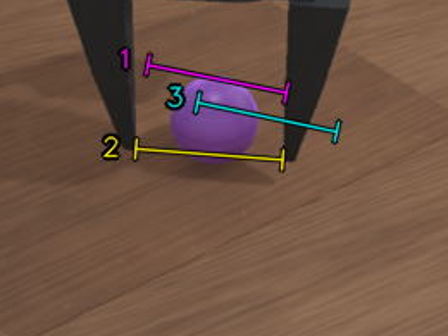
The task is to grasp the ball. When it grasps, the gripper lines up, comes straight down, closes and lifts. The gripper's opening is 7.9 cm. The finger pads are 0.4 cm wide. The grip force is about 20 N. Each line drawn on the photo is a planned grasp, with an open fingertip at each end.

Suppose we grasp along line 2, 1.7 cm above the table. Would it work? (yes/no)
no
